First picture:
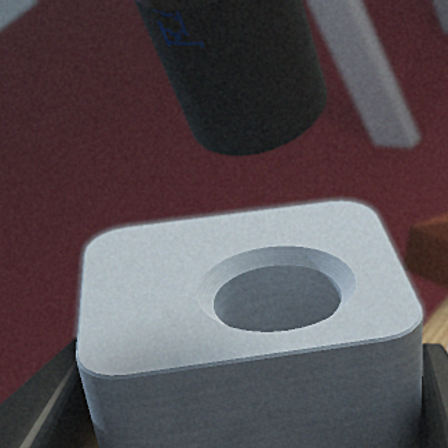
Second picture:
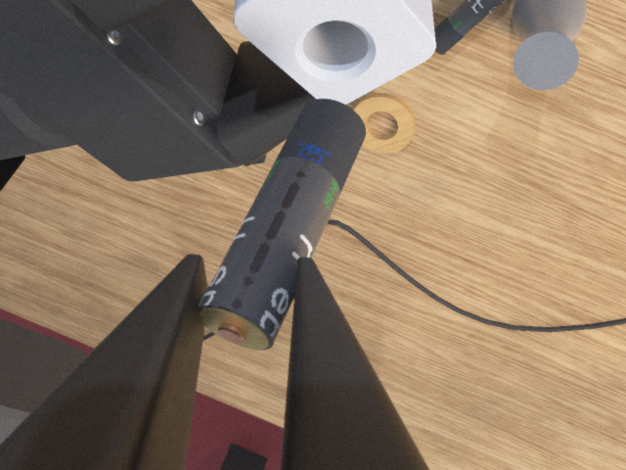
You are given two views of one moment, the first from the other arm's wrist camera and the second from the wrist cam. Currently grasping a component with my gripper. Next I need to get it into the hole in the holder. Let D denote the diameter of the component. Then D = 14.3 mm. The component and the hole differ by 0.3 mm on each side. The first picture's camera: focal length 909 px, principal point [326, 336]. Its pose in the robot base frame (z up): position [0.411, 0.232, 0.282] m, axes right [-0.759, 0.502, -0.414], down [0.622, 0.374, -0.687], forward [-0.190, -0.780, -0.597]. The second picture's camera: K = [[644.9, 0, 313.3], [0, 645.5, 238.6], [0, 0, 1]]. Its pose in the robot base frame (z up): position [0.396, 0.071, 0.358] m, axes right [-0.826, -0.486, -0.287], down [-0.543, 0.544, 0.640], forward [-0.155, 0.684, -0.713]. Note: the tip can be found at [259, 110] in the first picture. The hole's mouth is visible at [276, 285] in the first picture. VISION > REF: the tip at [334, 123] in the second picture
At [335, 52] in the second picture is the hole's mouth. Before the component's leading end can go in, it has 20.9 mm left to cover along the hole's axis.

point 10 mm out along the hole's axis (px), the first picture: [268, 207]
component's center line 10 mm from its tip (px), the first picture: [229, 25]
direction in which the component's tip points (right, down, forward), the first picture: [0.23, 0.60, 0.77]
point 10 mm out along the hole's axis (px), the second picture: [334, 84]
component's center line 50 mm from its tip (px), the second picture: [233, 330]
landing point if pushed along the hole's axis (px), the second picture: [335, 52]
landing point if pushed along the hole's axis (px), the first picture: [276, 286]
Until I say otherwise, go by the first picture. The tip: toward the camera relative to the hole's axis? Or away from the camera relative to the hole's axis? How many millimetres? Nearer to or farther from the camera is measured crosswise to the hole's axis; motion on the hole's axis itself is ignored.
0.0 mm
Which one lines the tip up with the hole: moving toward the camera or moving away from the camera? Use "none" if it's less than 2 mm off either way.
none
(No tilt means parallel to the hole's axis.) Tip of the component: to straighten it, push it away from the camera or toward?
Toward
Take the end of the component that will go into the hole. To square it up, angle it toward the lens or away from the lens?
Toward the lens
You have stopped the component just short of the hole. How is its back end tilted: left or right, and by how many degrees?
Left, 12°
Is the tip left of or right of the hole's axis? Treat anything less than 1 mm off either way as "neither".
neither
